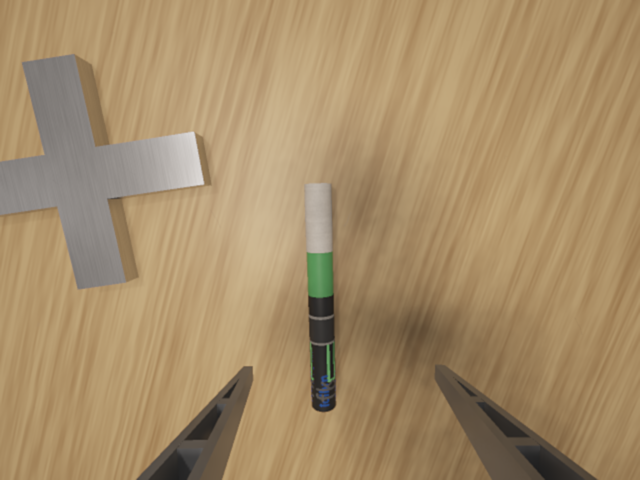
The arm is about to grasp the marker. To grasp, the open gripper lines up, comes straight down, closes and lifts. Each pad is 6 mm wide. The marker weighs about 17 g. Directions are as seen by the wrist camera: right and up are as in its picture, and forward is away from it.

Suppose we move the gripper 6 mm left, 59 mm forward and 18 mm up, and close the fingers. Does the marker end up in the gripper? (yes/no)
no
